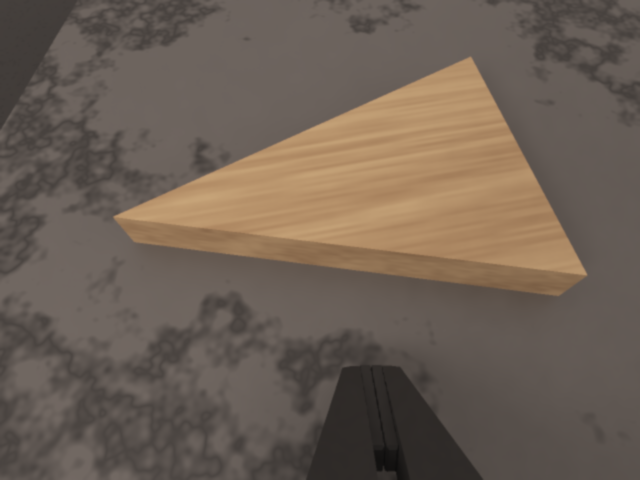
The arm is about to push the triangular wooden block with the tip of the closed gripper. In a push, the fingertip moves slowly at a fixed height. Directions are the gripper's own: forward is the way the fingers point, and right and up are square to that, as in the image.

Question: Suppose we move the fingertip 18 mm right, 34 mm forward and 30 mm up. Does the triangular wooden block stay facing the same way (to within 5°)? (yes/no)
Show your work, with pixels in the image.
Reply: The push goes from (370, 374) to (426, 195).
In the image, it goes mostly up.
The center of mass is at (388, 185).
The push's line passes right of the center of mass.
Pushing up, right of the center of mass, turns it counterclockwise.
Answer: no

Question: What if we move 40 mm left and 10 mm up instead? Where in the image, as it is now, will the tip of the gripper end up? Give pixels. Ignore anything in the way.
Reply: (173, 339)

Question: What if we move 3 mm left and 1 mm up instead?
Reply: (354, 370)

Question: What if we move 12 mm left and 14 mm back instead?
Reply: (315, 428)

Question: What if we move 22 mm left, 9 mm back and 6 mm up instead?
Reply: (256, 379)
